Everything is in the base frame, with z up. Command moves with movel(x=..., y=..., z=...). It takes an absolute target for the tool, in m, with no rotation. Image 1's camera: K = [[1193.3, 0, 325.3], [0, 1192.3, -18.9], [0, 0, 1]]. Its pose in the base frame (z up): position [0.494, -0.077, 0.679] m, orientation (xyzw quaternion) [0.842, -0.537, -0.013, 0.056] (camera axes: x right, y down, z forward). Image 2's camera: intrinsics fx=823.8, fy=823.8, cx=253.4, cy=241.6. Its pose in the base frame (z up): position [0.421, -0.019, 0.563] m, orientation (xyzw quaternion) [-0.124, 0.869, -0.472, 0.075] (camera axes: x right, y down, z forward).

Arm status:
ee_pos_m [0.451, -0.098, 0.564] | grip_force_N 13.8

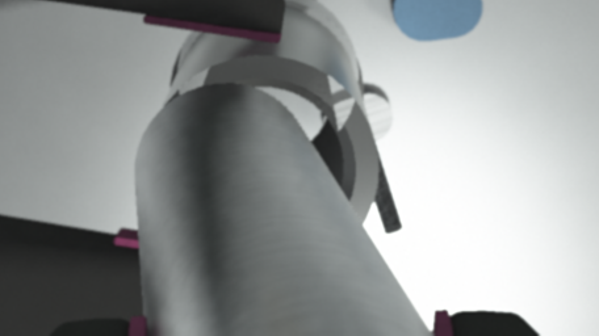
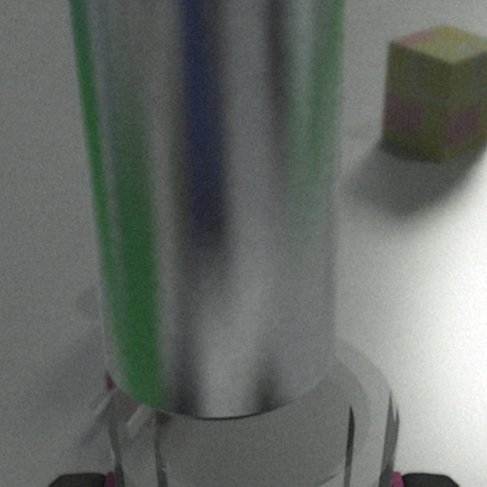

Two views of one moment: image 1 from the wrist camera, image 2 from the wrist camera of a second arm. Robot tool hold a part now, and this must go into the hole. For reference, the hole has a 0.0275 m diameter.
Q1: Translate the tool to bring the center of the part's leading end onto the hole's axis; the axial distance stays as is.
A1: movel(x=0.449, y=-0.105, z=0.564)

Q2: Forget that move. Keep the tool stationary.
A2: movel(x=0.451, y=-0.098, z=0.564)

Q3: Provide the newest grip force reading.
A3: 13.8 N
